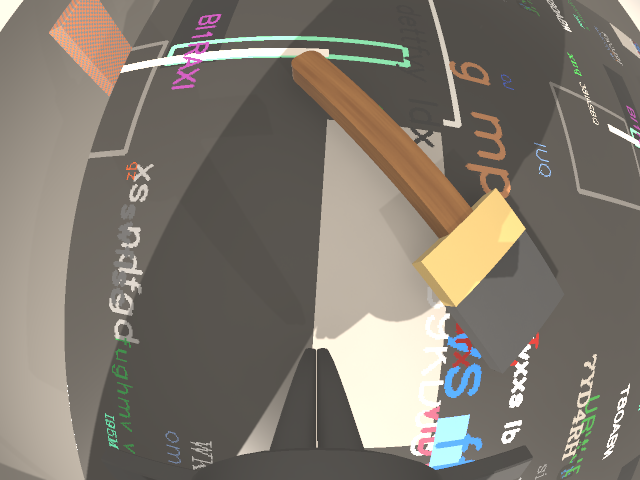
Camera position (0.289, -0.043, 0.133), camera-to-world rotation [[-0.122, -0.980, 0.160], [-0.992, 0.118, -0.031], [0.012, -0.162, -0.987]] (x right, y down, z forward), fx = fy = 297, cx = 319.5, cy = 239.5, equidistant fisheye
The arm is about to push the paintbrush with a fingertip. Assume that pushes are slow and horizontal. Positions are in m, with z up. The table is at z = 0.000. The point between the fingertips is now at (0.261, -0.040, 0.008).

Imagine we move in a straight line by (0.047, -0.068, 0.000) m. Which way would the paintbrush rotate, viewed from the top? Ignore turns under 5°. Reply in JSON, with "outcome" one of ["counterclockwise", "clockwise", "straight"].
{"outcome": "straight"}

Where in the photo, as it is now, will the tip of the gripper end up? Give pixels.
(450, 226)

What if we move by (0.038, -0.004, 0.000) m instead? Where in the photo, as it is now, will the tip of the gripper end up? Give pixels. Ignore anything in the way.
(316, 264)

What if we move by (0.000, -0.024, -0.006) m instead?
(370, 343)

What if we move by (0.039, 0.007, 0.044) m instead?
(276, 252)
